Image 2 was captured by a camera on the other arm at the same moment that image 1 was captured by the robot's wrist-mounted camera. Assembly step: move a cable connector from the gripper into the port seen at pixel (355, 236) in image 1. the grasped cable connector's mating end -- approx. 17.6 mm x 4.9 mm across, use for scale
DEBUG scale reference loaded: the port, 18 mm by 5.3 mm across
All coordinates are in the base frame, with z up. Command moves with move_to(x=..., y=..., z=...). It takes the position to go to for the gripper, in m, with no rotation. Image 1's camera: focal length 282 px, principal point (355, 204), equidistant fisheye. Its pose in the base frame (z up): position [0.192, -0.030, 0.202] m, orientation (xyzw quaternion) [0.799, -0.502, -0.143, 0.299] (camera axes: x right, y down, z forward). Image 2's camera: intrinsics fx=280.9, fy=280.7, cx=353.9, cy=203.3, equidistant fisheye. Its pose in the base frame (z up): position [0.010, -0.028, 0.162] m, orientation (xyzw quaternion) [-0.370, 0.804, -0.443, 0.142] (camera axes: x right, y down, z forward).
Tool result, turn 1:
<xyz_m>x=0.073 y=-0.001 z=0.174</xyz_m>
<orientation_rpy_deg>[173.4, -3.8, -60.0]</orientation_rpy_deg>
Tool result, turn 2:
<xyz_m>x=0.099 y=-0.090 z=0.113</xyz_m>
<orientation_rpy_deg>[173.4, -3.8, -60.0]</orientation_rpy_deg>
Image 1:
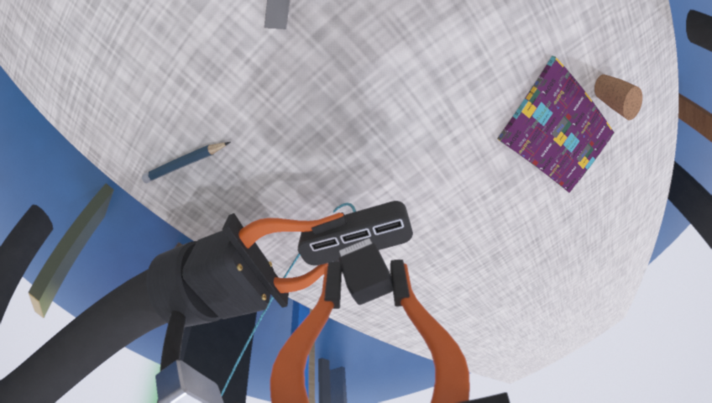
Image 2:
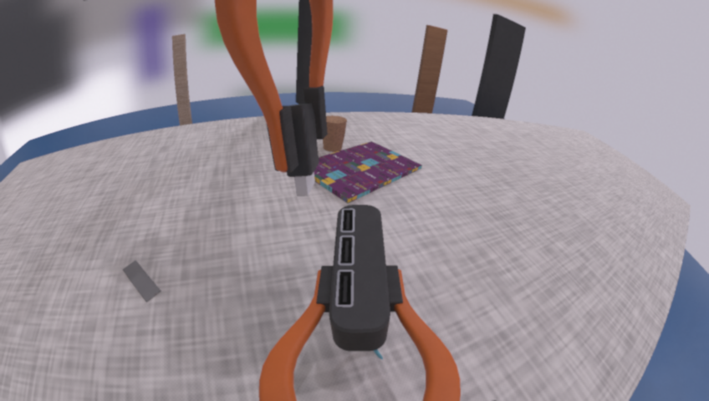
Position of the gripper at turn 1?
x=0.073 y=-0.001 z=0.174
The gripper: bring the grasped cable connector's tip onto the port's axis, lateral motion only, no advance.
move_to(x=0.083, y=-0.098, z=0.115)
